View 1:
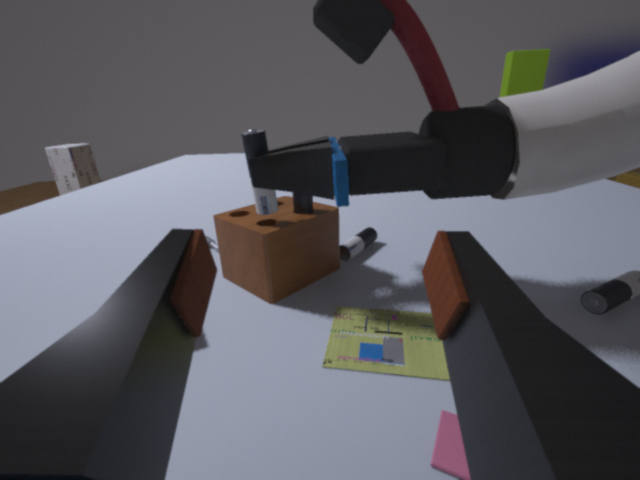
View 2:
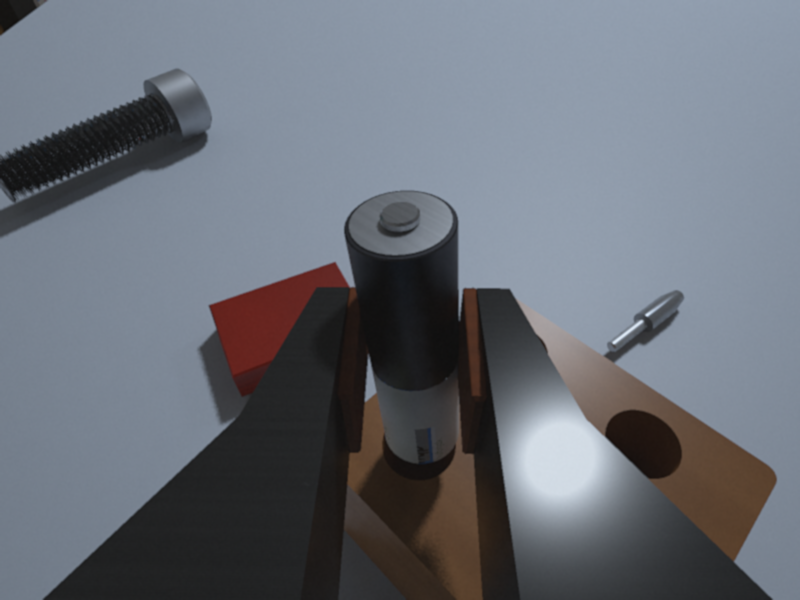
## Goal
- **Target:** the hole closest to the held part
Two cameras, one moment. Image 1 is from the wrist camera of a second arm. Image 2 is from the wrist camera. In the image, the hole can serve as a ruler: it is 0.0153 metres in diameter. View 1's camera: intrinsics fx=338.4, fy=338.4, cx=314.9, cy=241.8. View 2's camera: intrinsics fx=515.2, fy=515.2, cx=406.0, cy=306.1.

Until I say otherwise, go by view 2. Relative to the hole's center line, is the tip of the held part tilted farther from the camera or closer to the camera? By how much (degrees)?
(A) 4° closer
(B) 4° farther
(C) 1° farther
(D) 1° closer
A
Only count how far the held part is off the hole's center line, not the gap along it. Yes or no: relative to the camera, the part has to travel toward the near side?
No
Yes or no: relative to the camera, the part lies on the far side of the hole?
No
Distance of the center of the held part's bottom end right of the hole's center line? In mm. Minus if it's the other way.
0.5
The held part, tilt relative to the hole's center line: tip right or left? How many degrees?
4° right
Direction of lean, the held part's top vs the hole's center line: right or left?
left
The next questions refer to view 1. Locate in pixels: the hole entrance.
(267,222)
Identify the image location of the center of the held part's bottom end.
(267,211)
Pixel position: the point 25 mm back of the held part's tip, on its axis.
(260,173)
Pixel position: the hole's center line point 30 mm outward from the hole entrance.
(263,177)
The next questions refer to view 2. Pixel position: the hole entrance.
(418,444)
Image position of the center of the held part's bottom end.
(421,430)
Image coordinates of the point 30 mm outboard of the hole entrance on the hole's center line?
(421,364)
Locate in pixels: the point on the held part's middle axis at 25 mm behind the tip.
(413,348)
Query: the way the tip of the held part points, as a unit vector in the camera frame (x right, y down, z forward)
[0.07, 0.69, 0.72]
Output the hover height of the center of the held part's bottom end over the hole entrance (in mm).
7.9
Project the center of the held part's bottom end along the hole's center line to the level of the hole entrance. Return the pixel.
(421,447)
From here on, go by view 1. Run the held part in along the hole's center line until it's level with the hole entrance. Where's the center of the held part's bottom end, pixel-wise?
(269,222)
